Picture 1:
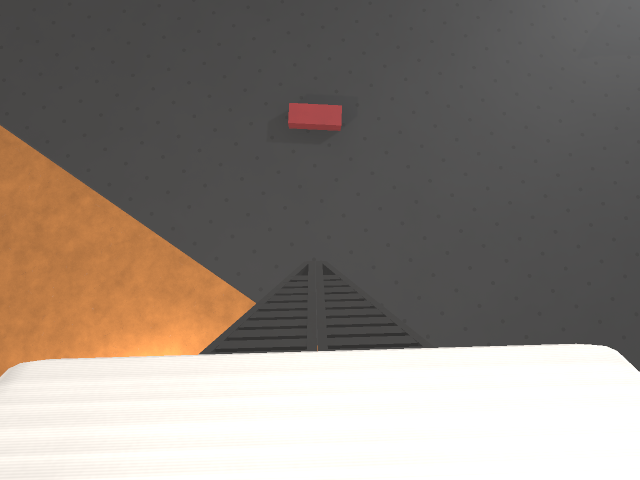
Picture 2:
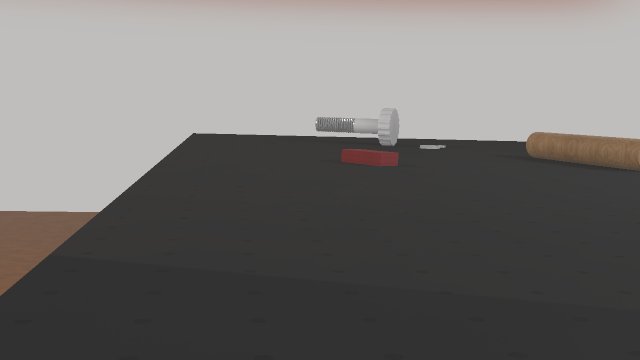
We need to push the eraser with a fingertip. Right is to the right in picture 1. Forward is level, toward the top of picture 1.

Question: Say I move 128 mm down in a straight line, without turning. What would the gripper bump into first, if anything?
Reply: Nothing
